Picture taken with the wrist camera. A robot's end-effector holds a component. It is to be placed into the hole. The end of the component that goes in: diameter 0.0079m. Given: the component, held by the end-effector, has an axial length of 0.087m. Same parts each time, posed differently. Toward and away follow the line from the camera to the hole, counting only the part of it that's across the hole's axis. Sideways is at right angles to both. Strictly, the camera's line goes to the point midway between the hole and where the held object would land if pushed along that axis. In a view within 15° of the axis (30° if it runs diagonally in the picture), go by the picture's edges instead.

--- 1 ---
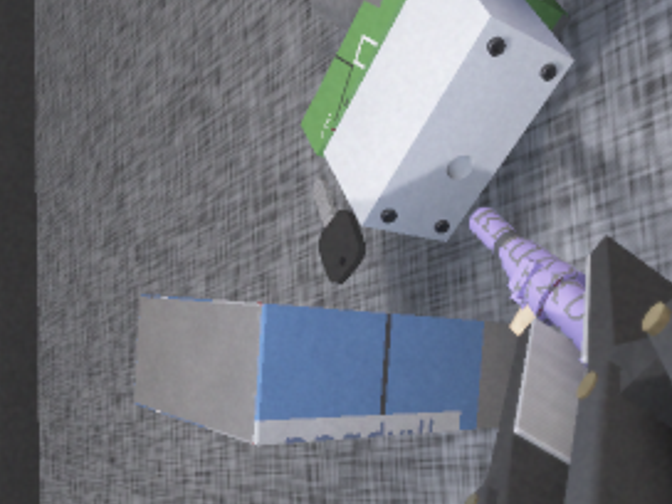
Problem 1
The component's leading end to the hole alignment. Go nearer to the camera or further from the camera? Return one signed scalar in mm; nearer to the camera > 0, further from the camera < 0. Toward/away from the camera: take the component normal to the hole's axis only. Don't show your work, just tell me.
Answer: 0.3
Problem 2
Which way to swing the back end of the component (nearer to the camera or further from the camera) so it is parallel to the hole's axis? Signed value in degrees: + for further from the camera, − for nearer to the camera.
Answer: 5
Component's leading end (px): (481, 219)
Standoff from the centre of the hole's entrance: 18.4 mm

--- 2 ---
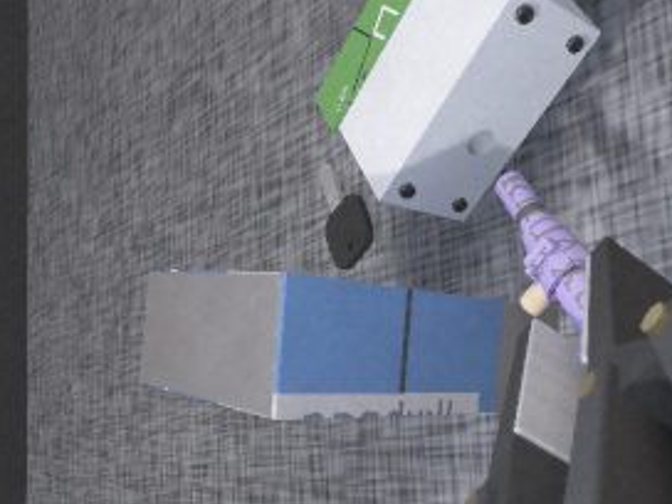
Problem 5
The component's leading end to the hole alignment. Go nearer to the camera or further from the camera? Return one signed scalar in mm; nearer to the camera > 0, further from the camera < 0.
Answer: 0.0
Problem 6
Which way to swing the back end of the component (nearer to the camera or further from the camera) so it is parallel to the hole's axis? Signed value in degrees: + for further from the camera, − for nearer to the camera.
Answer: 0
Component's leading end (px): (508, 183)
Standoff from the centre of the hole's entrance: 16.3 mm

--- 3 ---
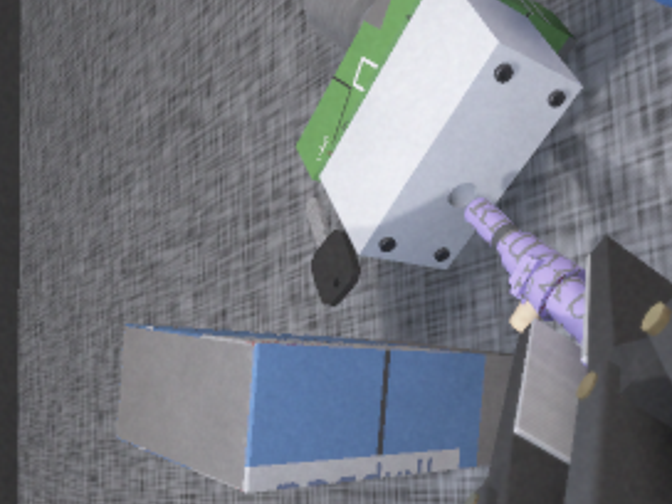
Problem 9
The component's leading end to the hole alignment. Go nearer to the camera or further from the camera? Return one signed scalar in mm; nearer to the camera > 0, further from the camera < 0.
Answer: -0.9
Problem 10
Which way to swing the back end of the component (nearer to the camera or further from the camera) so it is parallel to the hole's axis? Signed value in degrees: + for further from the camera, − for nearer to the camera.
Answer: 0
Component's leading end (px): (477, 210)
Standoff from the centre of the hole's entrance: 7.4 mm

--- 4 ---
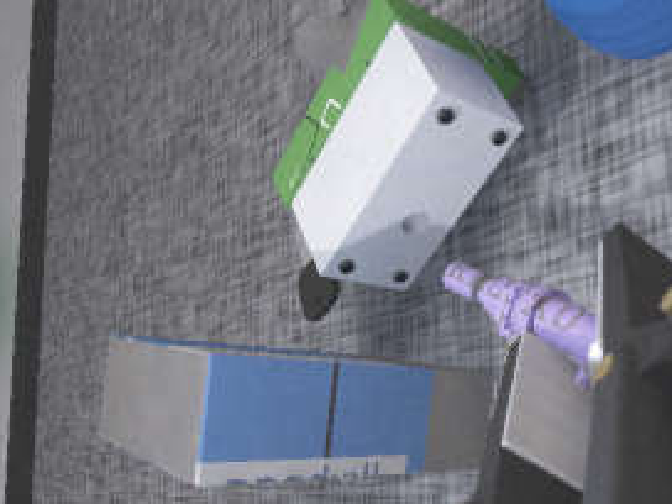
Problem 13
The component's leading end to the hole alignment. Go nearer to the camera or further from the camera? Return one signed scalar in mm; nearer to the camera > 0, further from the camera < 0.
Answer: -2.4
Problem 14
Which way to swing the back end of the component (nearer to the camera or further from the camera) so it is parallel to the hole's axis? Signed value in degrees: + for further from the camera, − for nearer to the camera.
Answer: 15
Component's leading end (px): (454, 275)
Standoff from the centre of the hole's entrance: 24.8 mm

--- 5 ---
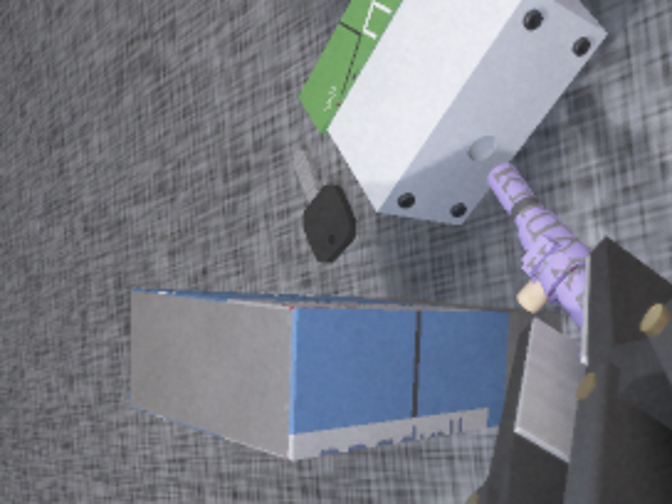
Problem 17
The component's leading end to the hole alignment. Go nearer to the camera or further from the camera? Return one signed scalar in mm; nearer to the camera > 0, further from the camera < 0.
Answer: -0.1
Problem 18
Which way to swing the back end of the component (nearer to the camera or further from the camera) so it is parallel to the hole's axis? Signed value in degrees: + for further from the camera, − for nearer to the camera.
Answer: -1
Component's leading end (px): (500, 174)
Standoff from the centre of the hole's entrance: 9.6 mm

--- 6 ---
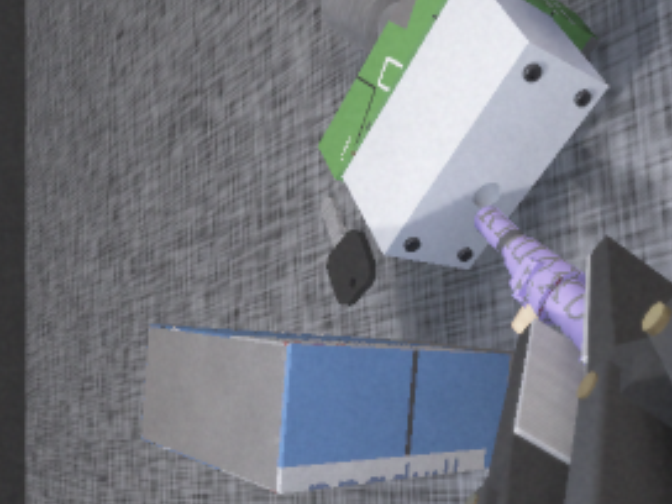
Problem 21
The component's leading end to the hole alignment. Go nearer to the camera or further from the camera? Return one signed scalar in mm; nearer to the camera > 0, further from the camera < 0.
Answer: 2.8
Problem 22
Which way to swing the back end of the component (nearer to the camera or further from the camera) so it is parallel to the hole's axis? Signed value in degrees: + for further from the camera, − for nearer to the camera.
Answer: 6
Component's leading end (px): (486, 218)
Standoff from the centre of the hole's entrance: 4.0 mm

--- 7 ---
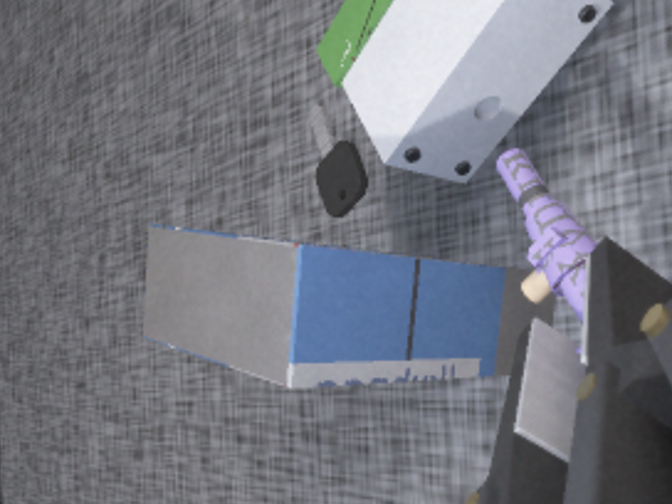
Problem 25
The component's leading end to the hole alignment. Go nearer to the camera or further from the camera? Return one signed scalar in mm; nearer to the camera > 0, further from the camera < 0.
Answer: -7.3
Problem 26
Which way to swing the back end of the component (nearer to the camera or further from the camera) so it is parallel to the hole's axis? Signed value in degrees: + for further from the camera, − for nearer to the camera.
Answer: -3
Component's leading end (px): (510, 159)
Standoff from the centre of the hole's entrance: 22.1 mm

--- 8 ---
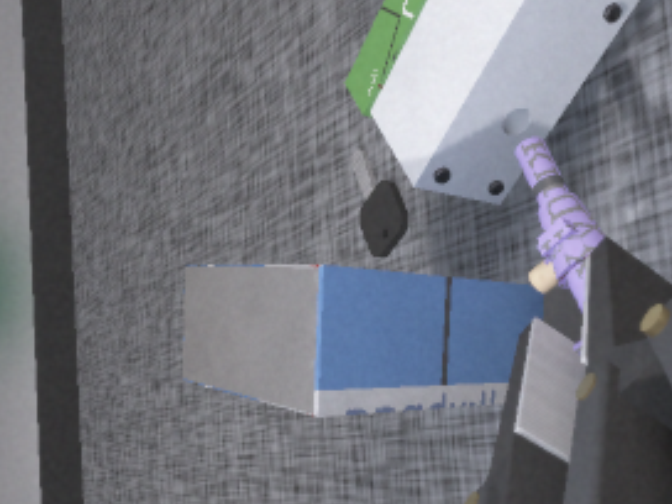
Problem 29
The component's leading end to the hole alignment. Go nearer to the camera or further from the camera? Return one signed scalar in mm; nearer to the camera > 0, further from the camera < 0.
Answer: -2.7
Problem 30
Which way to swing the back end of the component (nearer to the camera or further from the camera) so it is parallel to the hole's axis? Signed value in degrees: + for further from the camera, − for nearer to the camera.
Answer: -7
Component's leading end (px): (529, 147)
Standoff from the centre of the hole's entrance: 11.4 mm
